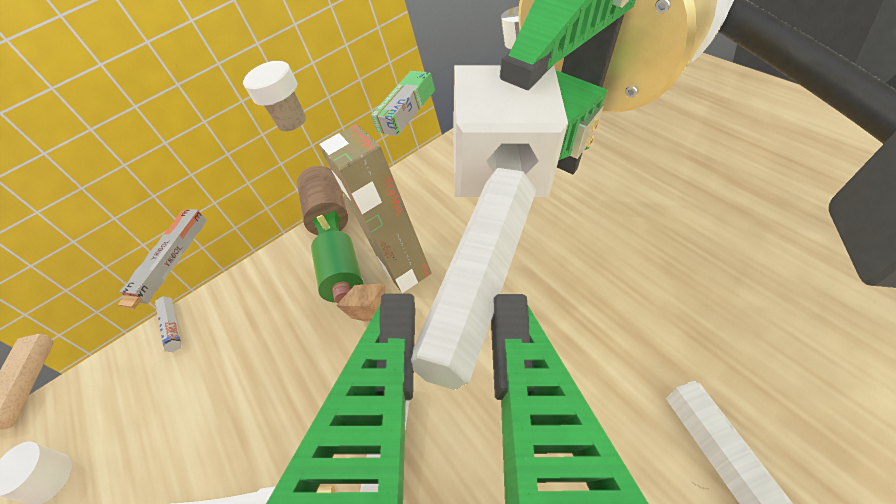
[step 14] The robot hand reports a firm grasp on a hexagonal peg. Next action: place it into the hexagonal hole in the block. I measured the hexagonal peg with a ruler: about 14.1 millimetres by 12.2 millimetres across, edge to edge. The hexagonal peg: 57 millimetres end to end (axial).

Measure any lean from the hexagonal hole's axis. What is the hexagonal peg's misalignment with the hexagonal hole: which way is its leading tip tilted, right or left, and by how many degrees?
Right, 20 degrees
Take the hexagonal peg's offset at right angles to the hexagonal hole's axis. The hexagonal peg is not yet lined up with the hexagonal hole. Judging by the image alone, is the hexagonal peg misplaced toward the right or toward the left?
Toward the left
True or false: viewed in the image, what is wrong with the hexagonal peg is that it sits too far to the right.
False
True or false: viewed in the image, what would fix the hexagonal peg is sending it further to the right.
True
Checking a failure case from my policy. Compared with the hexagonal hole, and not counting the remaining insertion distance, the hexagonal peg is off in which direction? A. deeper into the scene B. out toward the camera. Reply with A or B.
B
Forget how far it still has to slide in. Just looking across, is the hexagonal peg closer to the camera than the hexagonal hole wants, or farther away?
closer
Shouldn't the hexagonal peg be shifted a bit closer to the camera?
No
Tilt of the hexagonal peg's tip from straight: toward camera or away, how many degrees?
Away, 4°
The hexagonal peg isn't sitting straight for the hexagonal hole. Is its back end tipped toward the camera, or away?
Toward
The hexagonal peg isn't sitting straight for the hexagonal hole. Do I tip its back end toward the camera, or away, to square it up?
Away
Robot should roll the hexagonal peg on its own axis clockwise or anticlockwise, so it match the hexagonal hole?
clockwise
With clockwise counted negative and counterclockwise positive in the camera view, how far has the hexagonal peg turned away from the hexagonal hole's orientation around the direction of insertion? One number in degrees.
+8°
